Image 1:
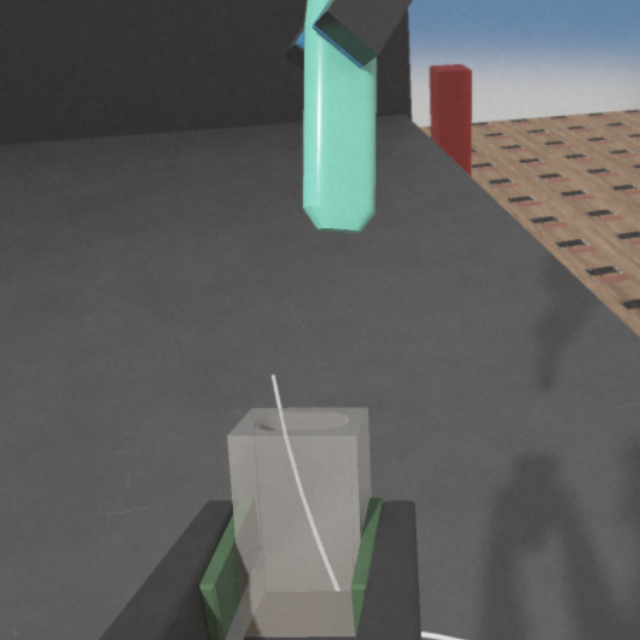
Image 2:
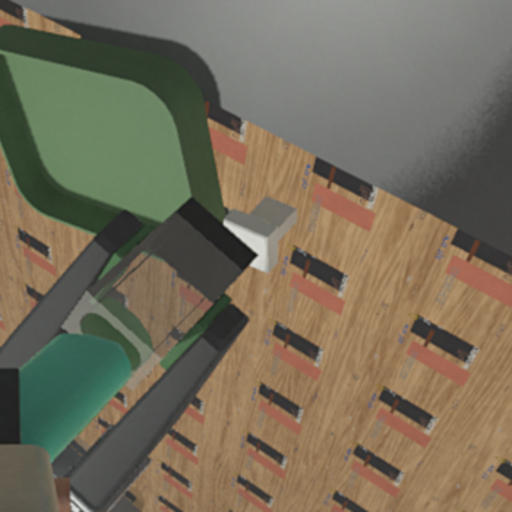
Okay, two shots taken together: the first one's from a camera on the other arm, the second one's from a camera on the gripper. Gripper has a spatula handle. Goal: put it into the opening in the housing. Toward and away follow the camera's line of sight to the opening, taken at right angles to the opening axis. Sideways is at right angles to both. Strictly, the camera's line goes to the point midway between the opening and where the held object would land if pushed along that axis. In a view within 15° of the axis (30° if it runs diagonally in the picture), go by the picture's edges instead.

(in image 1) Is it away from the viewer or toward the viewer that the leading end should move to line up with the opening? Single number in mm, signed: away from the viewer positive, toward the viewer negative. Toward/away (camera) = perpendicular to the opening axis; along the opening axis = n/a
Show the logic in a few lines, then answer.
Image 1: leading end at (339, 230), opening at (301, 421)
Image 2: leading end at (100, 349), opening at (109, 342)
Let g be the gap along the axis, d the offset away from image 1's camera, and s the offset to the right in image 1
s ≈ 8.3 mm
In image 1 it looks 36.8 mm out along the axis: 0.94 g + 0.34 d - 0.01 s = 36.8
In image 2 it looks 1.9 mm out along the axis: 0.75 g - 0.63 d - 0.19 s = 1.9
Solving: g = 28.8 mm, d = 28.8 mm
Answer: -28.8

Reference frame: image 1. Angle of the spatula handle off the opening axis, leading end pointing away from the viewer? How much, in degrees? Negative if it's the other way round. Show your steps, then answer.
If it were straight, the spatula handle would be seen about 85° from end-on
It's seen about 97° from end-on
Its back end leans 97 - 85 = 12° away from the viewer, so its leading end points toward the viewer
Answer: -12

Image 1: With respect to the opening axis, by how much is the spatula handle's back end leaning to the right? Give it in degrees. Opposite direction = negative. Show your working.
Leading end at (339, 230)
30 mm back along its center line: (340, 79)
If it were straight, that would be at (333, 71)
The difference has a component of 8.6 px to the right
At about 5.23 px/mm, that's 8.6 / 5.23 = 1.6 mm
Its back end leans asin(1.6 / 30) = 3° that way, so its leading end points to the left
Answer: 3

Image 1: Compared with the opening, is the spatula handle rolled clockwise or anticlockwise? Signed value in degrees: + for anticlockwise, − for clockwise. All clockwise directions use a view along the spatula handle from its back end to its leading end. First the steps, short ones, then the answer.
Across its leading end, its midline runs from (318, 228) to (359, 232)
Matched to the opening, that would run from (317, 230) to (361, 230)
So it's rolled about 31° anticlockwise
Answer: 31

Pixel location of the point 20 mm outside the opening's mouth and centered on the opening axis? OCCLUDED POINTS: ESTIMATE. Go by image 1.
(295, 303)

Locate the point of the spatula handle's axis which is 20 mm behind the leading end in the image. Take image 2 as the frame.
(43, 405)

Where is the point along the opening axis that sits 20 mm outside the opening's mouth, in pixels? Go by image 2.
(54, 396)

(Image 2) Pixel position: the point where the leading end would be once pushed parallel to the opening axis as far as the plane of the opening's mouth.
(187, 264)

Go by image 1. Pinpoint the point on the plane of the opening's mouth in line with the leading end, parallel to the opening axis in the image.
(345, 370)

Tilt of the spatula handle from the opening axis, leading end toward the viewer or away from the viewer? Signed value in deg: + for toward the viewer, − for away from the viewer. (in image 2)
-13

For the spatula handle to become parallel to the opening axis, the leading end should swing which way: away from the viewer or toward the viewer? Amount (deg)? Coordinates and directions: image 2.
Toward, 13°
